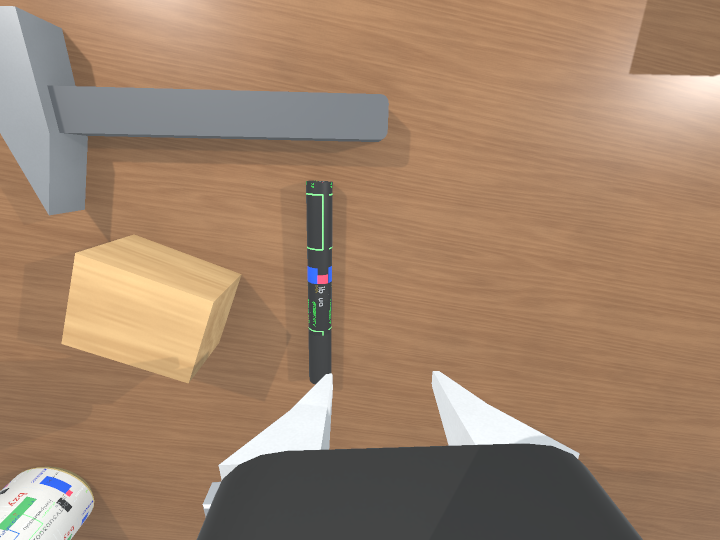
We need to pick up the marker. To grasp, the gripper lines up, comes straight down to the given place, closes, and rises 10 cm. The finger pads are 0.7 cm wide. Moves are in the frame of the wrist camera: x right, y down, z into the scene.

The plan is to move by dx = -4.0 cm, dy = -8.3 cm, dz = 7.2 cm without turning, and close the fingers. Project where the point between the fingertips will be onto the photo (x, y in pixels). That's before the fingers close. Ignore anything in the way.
[308, 201]

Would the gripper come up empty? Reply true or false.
false

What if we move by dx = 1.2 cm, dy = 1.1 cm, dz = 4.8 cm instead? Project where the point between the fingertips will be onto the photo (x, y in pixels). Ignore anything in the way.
[399, 368]

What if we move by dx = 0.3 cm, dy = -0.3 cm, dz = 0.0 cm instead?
[391, 370]
